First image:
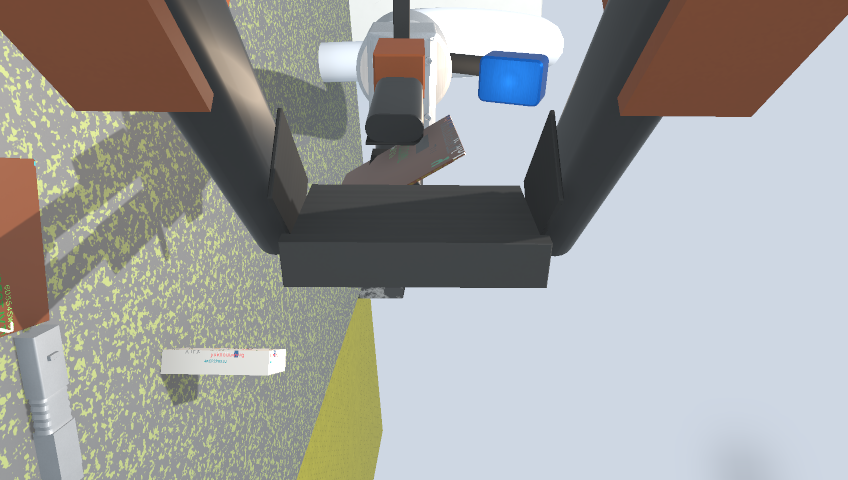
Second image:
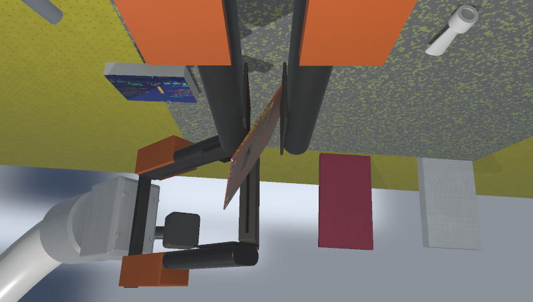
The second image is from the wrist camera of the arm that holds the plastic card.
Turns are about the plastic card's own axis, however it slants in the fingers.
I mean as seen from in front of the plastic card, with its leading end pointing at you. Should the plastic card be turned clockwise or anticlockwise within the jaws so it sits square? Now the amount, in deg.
clockwise, 30°
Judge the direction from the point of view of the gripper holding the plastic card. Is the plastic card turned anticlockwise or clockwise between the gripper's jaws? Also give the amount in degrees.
clockwise, 30°
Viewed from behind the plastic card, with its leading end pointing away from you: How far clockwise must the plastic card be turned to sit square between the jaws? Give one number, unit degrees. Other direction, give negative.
-30
